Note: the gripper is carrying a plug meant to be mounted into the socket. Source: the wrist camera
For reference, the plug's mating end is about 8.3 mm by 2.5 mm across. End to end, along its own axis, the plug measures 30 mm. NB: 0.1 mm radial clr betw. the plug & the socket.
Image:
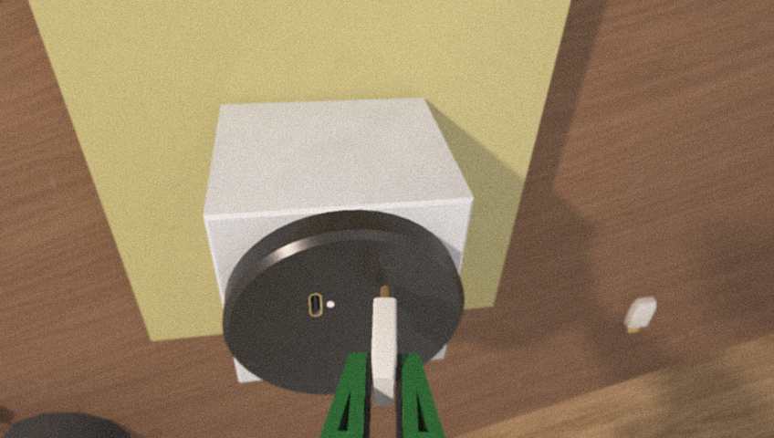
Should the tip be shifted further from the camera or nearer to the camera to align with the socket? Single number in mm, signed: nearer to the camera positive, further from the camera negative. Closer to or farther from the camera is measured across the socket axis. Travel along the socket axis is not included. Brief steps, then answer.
Tip at (385, 295), socket at (315, 305)
Gap along the axis ≈ 3.6 mm
Pushed straight in, it lands at (382, 286)
Its miss has a component of 7.4 px nearer to the camera
Scale that way ≈ 2.46 px/mm
Offset = 7.4 / 2.46 = 3.0 mm
Answer: -3.0
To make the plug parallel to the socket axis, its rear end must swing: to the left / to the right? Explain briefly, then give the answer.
Tip at (385, 295)
20 mm back along its center line: (384, 356)
If it were straight, that would be at (398, 355)
The difference has a component of 14.6 px to the left
At about 4.1 px/mm, that's 14.6 / 4.1 = 3.6 mm
Its rear end leans asin(3.6 / 20) = 10° that way, so its tip points to the right
Answer: Right
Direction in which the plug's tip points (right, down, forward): [0.01, -0.62, 0.78]
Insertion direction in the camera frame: [-0.17, -0.62, 0.77]
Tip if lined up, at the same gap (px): (316, 315)
